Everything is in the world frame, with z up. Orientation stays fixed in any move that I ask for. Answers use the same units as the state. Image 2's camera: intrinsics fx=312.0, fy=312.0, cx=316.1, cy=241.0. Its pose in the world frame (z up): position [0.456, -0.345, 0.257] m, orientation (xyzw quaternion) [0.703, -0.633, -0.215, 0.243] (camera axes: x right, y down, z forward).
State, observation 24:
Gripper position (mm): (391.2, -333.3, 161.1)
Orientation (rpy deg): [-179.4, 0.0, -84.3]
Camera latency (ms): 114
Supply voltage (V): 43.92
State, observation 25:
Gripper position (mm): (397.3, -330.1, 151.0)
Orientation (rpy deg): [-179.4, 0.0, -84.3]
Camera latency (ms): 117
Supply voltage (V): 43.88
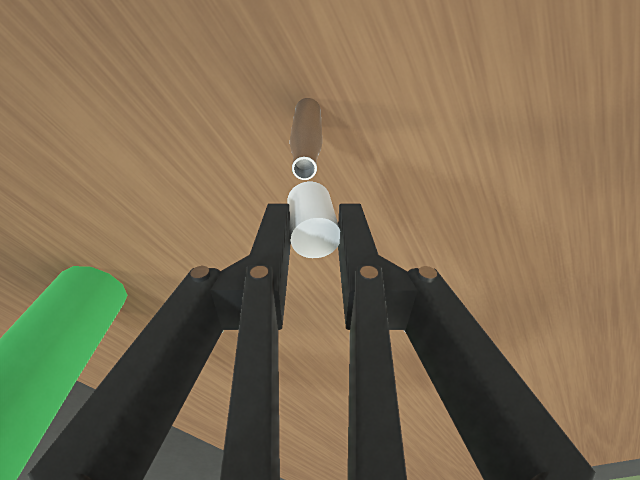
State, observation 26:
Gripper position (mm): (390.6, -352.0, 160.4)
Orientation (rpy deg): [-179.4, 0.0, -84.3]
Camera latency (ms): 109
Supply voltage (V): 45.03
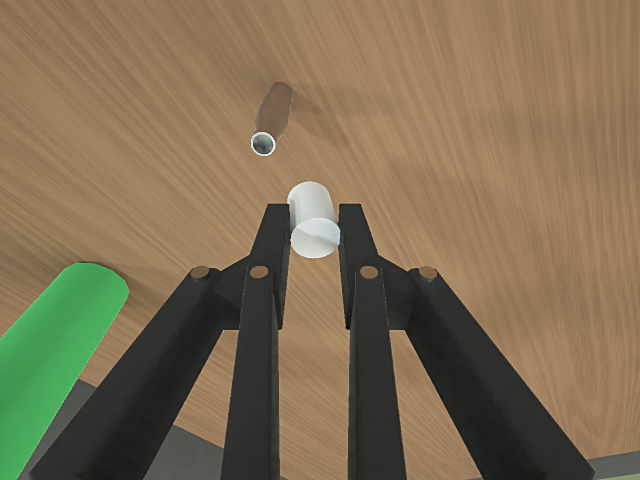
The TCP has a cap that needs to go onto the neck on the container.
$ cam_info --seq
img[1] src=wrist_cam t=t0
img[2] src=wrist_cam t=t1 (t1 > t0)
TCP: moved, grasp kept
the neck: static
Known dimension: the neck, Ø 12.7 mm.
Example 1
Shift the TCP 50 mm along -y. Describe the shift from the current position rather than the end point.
(0.0, -50.0, 0.0)
